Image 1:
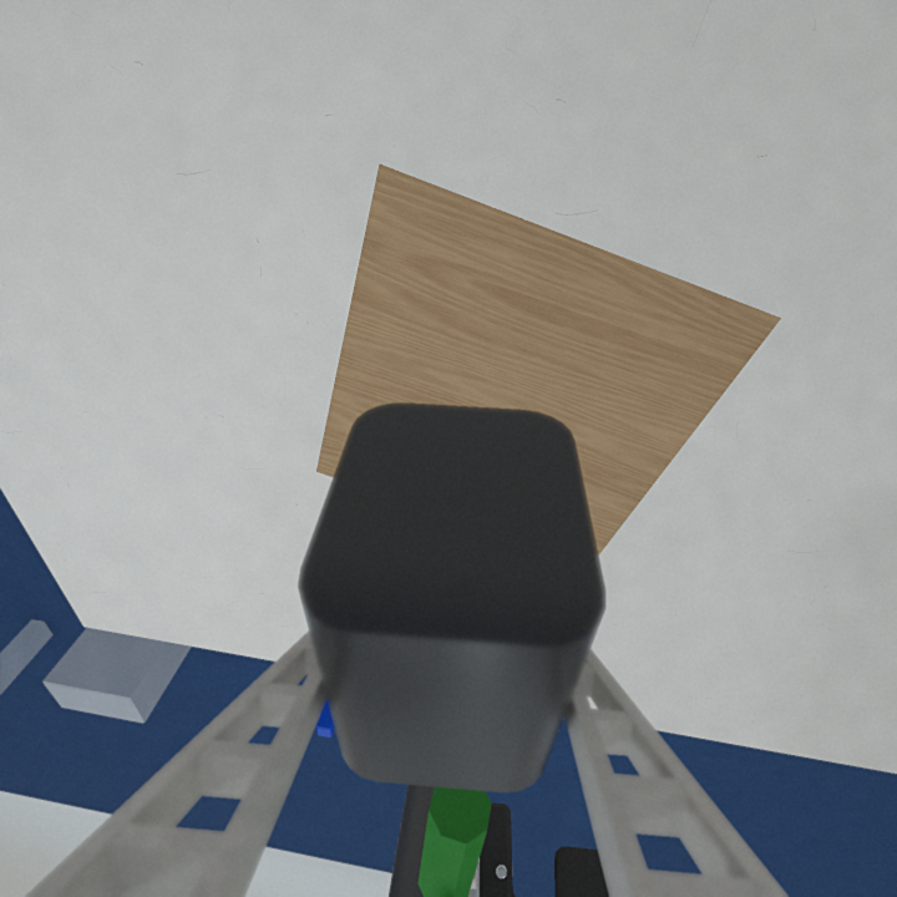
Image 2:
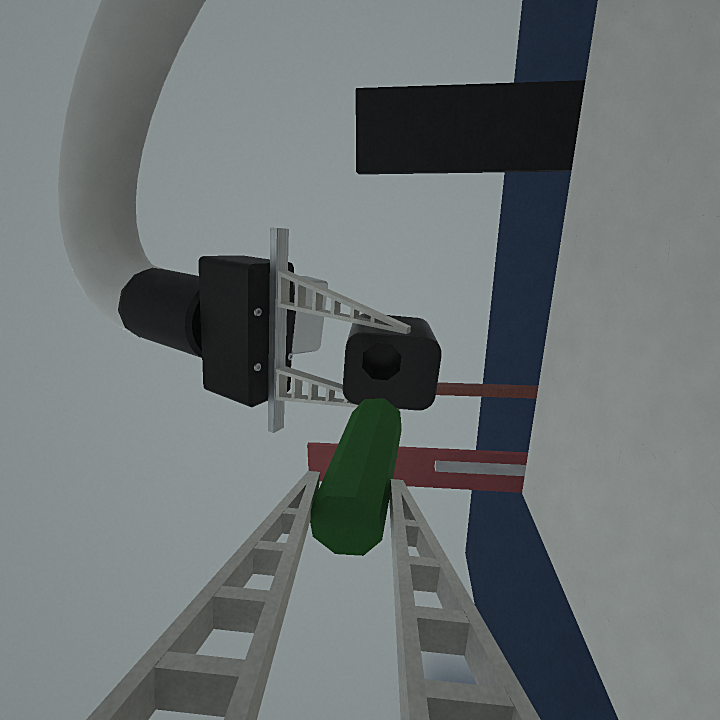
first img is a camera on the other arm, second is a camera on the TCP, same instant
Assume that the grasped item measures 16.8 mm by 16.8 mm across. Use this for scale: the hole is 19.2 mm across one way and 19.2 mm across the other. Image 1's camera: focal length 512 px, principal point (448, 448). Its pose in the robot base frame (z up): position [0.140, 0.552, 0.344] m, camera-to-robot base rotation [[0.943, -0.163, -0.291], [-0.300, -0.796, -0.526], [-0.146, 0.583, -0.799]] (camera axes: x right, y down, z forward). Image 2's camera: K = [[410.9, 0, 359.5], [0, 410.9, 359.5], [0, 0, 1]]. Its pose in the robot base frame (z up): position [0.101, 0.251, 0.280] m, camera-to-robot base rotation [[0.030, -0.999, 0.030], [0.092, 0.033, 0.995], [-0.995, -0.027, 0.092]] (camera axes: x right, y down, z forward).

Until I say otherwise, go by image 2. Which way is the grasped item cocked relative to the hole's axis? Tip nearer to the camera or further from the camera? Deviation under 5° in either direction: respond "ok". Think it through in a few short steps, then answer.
Tip at (376, 420)
50 mm back along its center line: (346, 522)
If it were straight, that would be at (374, 517)
The difference has a component of 8.0 px further from the camera
At about 3.59 px/mm, that's 8.0 / 3.59 = 2.2 mm
Its rear end leans asin(2.2 / 50) = 3° that way, so its tip points nearer to the camera
Answer: ok
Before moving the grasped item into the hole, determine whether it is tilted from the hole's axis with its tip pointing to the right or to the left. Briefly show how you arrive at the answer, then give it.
Tip at (376, 420)
50 mm back along its center line: (346, 522)
If it were straight, that would be at (374, 517)
The difference has a component of 28.8 px to the left
At about 4.29 px/mm, that's 28.8 / 4.29 = 6.7 mm
Its rear end leans asin(6.7 / 50) = 8° that way, so its tip points to the right
Answer: right
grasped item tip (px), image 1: (460, 806)
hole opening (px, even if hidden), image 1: (473, 685)
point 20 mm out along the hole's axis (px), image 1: (468, 728)
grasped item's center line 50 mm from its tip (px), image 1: (445, 878)
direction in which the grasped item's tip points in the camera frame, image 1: [0.09, -0.85, -0.53]
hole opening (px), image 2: (381, 361)
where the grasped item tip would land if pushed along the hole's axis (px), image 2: (378, 361)
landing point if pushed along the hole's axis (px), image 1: (474, 694)
